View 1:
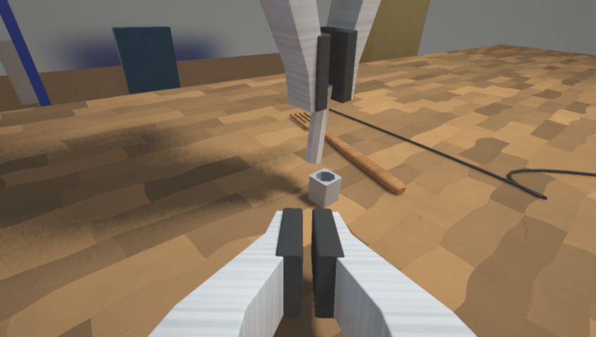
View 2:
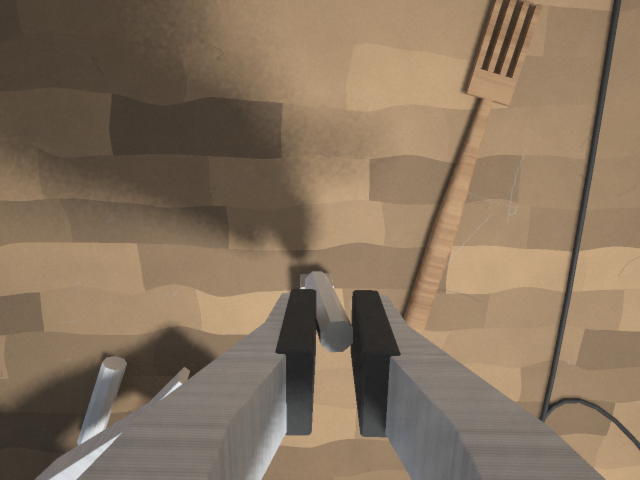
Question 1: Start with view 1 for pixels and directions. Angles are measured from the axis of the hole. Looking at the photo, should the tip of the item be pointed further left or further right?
It should be pointed further right.

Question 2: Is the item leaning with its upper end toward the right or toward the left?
Its upper end is leaning toward the right.

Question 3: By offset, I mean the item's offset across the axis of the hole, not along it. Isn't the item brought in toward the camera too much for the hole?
No

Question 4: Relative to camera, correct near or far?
Near

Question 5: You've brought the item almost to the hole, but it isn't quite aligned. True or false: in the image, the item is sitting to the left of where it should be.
True

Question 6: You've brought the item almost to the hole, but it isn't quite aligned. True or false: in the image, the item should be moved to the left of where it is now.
False

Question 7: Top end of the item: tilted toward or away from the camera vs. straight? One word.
away
